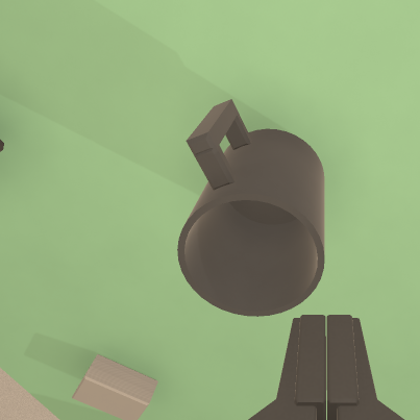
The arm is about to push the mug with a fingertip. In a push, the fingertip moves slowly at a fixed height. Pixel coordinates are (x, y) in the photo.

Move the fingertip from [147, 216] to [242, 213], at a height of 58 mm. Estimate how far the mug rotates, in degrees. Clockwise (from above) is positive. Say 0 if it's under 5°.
0
